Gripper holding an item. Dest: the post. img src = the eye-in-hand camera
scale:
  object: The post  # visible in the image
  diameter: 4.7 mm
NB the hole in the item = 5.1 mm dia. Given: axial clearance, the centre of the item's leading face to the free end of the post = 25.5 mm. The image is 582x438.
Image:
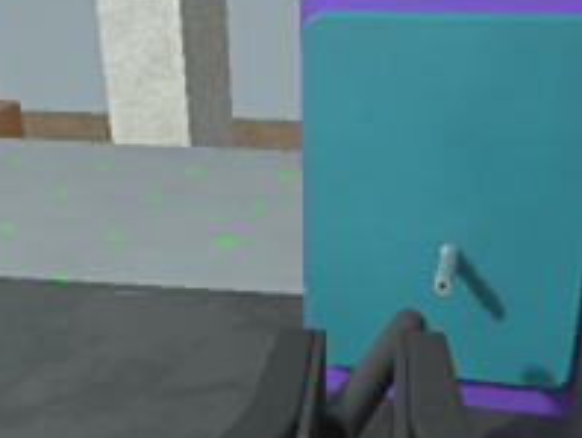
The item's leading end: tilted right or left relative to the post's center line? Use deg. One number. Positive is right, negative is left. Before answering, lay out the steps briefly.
Leading end at (409, 324)
30 mm back along its center line: (361, 393)
If it were straight, that would be at (386, 396)
The difference has a component of 25.2 px left
At about 5.62 px/mm, that's 25.2 / 5.62 = 4.5 mm
Its rear end leans asin(4.5 / 30) = 9° that way, so its leading end points right
So: 9
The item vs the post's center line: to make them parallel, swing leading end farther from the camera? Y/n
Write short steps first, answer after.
Leading end at (409, 324)
30 mm back along its center line: (361, 393)
If it were straight, that would be at (386, 396)
The difference has a component of 5.0 px farther from the camera
At about 4.77 px/mm, that's 5.0 / 4.77 = 1.0 mm
Its rear end leans asin(1.0 / 30) = 2° that way, so its leading end points closer to the camera
So: Yes
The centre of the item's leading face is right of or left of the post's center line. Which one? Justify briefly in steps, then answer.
Leading end at (409, 324), post at (442, 286)
Gap along the axis ≈ 25.5 mm
Pushed straight on, it lands at (424, 278)
Its miss has a component of 19.2 px left
Scale that way ≈ 4.31 px/mm
Offset = 19.2 / 4.31 = 4.5 mm
So: Left
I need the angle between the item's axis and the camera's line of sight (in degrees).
30
